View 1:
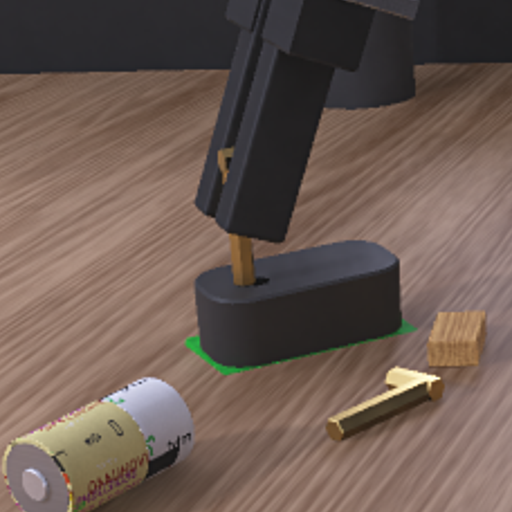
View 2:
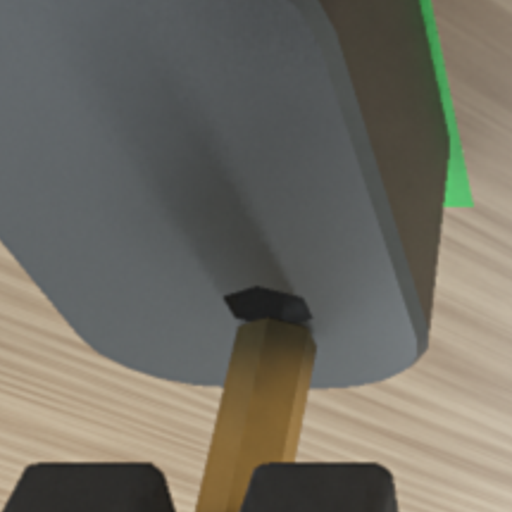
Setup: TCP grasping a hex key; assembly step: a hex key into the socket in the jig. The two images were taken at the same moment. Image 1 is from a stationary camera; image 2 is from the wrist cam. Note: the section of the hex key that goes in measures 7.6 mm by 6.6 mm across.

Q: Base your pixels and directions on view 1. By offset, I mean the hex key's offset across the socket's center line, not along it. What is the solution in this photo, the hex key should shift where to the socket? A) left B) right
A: B

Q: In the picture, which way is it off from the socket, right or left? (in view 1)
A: left

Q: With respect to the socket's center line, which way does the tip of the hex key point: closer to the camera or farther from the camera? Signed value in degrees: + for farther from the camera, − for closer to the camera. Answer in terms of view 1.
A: -1.5

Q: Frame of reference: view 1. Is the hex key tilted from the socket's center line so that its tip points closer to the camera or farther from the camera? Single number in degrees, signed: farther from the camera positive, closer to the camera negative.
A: -1.5

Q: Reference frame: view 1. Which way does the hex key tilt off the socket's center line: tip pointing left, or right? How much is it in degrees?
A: right, 0.4 degrees

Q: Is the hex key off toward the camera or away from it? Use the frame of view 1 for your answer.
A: toward

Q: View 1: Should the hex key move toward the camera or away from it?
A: away

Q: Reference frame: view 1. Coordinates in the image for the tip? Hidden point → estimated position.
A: (245, 283)

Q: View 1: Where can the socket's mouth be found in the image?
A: (257, 281)

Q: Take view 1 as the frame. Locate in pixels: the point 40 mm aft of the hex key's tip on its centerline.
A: (233, 163)

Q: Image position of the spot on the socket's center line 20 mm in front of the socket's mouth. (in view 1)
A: (252, 222)

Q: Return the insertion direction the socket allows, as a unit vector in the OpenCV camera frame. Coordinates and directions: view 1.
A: [0.05, 0.85, 0.52]

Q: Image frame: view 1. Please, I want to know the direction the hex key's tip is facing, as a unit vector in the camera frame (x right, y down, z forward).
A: [0.06, 0.86, 0.50]

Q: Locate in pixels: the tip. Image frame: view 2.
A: (278, 332)

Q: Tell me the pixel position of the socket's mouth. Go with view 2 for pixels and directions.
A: (268, 307)

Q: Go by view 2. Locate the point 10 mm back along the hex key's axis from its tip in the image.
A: (257, 432)

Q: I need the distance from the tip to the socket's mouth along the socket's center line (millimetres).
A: 0.2 mm

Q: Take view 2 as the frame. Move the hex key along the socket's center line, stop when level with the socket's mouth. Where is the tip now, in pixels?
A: (279, 330)

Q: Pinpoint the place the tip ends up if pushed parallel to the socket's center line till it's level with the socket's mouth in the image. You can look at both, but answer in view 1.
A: (245, 284)

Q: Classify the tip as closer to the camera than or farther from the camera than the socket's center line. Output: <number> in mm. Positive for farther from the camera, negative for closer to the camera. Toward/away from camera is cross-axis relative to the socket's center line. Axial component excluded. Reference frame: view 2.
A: +4.3

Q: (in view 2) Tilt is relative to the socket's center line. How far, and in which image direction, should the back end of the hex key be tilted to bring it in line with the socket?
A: 1.5° to the right

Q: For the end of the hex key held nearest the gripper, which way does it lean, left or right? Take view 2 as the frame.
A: left
